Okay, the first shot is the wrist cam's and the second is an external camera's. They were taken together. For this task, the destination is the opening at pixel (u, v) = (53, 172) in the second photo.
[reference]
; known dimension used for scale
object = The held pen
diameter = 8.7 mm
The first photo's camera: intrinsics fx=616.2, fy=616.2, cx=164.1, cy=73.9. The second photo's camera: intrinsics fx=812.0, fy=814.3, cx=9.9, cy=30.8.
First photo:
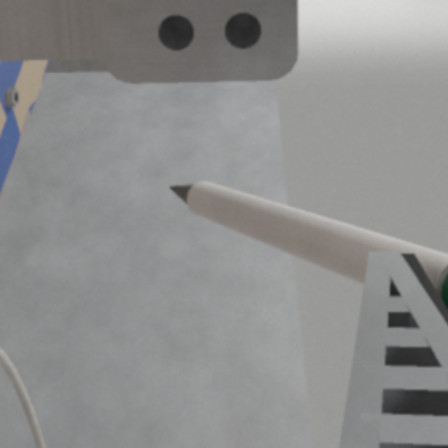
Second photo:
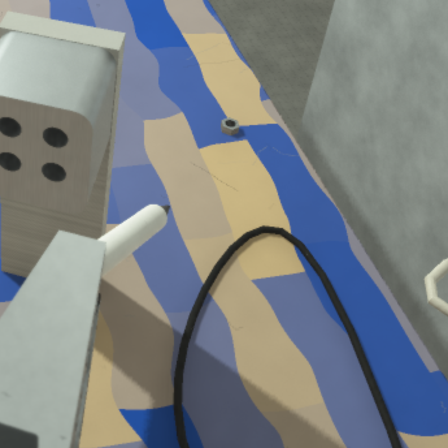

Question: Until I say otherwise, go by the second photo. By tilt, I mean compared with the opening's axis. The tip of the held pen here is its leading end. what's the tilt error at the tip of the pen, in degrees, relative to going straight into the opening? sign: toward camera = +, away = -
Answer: -30°
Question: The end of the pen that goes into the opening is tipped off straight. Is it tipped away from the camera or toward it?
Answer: away
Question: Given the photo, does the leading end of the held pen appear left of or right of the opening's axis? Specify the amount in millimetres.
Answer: right, 43.0 mm
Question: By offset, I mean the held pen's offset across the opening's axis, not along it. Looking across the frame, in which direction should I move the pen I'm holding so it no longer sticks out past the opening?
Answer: To the left.
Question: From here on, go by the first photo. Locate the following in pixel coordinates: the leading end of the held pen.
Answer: (171, 187)
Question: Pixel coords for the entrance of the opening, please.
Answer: (176, 32)
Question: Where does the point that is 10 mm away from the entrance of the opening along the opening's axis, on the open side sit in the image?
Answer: (172, 39)
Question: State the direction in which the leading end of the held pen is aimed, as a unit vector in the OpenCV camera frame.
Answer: [-0.42, 0.01, 0.91]
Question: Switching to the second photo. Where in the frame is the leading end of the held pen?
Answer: (168, 206)
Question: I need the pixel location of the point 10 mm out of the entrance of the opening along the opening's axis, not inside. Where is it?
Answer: (46, 191)
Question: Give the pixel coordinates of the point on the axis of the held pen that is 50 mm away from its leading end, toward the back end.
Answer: (125, 239)
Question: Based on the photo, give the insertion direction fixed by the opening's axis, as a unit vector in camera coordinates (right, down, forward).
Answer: [0.31, -0.55, 0.77]
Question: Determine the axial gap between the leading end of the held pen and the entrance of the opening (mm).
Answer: 0.4 mm
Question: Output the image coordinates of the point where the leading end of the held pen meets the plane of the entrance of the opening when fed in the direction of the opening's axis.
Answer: (169, 205)
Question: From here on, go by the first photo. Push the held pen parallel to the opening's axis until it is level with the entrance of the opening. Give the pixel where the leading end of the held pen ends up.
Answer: (171, 186)
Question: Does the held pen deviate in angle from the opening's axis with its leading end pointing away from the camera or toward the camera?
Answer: away
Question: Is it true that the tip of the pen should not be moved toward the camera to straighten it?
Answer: No
